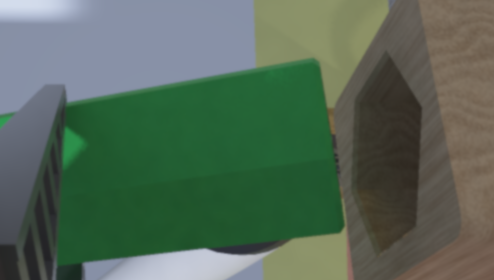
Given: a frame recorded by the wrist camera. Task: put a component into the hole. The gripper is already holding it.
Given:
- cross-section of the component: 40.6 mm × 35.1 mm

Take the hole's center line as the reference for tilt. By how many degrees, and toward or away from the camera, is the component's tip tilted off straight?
16.7 degrees, toward the camera.

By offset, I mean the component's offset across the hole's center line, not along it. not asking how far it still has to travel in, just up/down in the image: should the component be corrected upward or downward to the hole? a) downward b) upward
a

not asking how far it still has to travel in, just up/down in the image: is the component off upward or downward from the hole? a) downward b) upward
b

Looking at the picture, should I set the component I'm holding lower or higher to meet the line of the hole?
lower

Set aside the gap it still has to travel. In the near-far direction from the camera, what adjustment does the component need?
Move it nearer the camera.

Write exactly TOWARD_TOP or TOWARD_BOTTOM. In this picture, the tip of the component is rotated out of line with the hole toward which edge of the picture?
TOWARD_TOP

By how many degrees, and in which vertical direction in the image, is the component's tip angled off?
9.1° up
